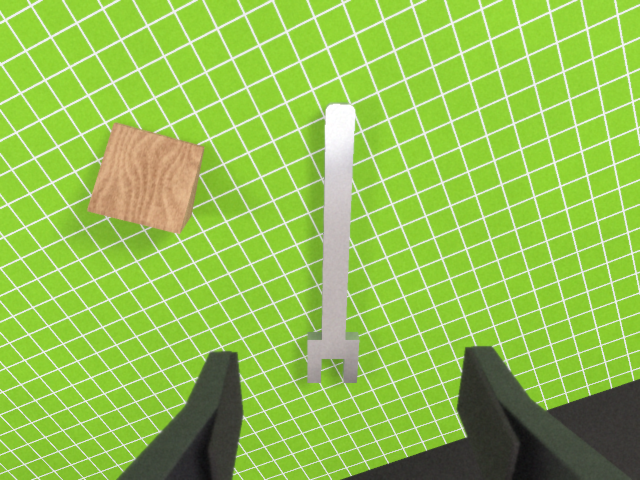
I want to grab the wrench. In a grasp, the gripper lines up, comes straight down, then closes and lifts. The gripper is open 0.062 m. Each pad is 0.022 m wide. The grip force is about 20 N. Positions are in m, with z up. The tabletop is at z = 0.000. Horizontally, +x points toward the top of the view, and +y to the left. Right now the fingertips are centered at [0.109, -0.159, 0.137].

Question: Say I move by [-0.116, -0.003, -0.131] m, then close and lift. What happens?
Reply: It's held firmly, and lifts cleanly.

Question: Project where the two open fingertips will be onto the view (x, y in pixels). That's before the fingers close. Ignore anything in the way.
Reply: [285, 386] and [382, 384]

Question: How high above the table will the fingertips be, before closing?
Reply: 0.006 m
